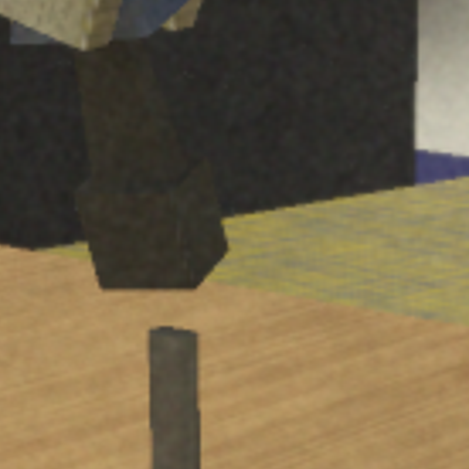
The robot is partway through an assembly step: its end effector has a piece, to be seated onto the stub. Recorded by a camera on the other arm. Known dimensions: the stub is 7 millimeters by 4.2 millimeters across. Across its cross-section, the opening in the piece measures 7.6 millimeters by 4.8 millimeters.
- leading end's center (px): (165,270)
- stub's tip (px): (172,332)
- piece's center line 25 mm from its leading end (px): (117,85)
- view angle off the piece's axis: 65°
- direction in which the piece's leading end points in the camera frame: [0.20, 0.84, 0.50]
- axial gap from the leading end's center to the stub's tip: 7.3 mm
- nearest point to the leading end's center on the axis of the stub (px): (171,275)
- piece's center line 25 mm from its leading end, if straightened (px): (160,69)
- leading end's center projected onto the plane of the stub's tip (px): (166,327)
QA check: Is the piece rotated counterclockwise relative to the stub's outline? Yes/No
Yes
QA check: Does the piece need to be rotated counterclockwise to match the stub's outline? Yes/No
No
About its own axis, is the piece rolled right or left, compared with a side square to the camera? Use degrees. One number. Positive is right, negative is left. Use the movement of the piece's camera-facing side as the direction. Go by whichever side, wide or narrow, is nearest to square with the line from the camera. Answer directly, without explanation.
-32
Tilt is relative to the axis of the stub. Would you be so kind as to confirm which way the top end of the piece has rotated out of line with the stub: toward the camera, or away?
Toward
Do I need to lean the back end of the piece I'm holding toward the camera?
No.
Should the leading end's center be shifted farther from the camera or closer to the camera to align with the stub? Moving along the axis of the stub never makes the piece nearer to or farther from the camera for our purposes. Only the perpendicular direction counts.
closer
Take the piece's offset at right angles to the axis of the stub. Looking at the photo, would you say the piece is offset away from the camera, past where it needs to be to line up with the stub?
Yes
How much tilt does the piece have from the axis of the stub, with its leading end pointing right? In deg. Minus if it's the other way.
12
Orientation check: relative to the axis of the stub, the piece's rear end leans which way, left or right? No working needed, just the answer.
left
